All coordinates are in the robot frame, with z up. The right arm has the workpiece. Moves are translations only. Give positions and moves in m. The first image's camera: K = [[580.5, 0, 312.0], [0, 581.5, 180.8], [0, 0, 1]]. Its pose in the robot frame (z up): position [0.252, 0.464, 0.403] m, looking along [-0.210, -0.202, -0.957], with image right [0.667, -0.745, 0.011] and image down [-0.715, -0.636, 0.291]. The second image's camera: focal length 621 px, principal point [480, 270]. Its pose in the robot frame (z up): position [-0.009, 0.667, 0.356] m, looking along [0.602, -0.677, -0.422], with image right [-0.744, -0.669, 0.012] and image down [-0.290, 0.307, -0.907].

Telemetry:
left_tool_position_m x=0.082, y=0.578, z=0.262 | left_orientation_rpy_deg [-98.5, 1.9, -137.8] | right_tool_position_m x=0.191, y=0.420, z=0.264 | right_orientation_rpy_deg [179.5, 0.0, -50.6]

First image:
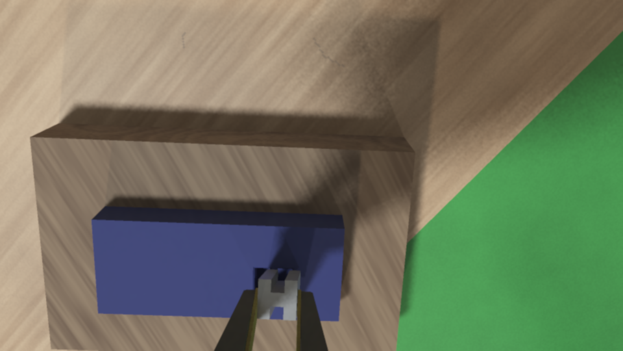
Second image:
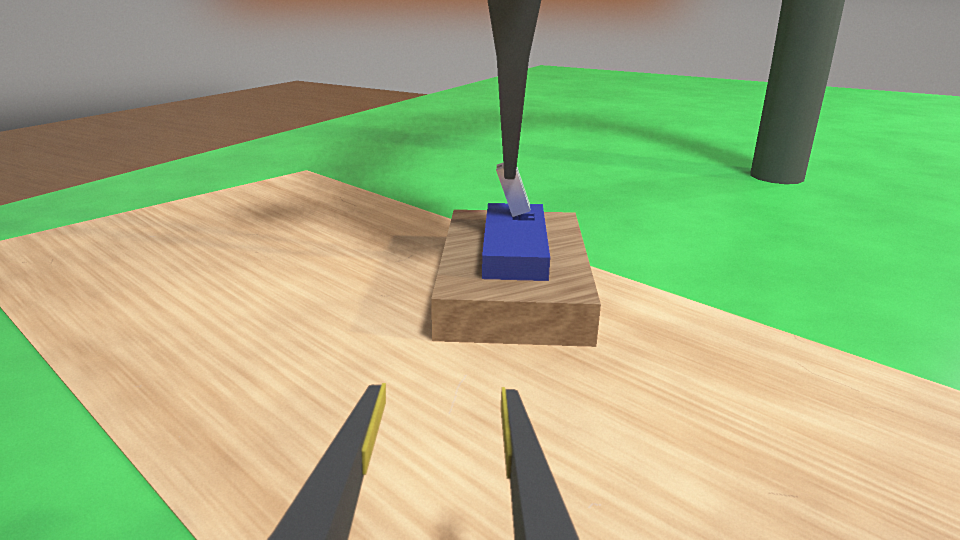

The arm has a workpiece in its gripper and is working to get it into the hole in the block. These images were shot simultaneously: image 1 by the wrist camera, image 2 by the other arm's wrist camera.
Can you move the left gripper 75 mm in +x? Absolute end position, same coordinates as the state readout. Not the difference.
x=0.157, y=0.578, z=0.262
